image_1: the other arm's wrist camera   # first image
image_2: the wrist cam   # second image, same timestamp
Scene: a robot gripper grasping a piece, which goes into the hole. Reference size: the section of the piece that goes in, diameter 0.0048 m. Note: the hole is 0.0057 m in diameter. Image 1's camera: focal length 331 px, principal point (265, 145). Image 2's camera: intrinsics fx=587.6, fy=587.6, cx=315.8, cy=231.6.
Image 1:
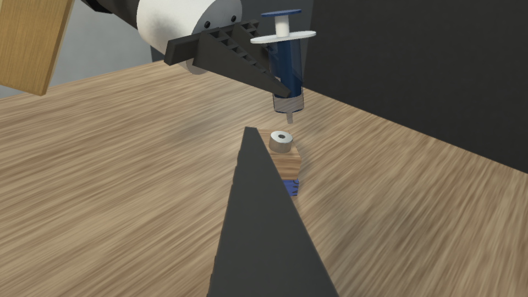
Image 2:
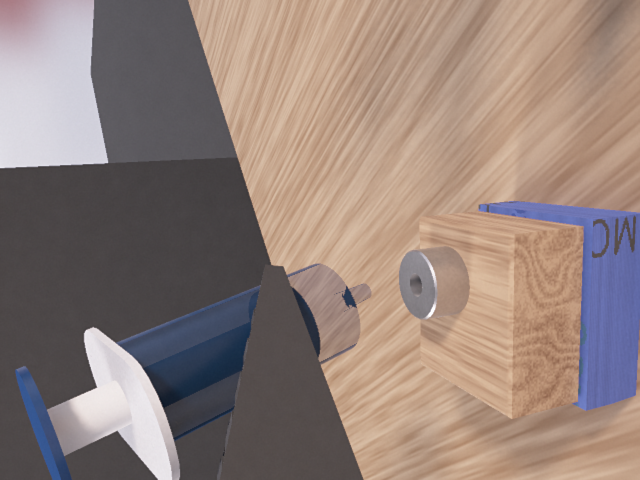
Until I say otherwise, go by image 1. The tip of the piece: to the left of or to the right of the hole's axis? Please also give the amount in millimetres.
4.2 mm right

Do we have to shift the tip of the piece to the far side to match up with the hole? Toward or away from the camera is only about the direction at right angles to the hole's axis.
No

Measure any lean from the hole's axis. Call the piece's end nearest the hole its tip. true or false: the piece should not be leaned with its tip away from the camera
false

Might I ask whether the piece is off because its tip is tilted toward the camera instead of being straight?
Yes

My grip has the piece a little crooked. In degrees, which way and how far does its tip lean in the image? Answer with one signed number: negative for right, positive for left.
-16°

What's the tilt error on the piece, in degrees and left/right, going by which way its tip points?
16° right

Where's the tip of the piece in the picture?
(290, 122)

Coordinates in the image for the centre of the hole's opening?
(281, 136)

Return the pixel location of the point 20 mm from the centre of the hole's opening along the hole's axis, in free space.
(286, 113)

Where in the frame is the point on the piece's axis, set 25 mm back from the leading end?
(287, 90)

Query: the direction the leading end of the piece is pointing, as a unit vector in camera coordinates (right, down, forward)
[0.11, 0.90, 0.41]

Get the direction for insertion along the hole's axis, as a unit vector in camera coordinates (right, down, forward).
[-0.15, 0.84, 0.53]

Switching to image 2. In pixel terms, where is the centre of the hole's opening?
(415, 284)

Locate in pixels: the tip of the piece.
(366, 290)

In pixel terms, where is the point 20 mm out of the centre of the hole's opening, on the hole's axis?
(343, 295)

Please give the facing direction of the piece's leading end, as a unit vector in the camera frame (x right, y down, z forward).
[0.79, -0.29, 0.54]

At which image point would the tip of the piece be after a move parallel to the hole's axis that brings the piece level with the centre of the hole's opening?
(405, 284)

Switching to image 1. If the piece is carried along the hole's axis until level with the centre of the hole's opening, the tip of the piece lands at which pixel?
(287, 135)
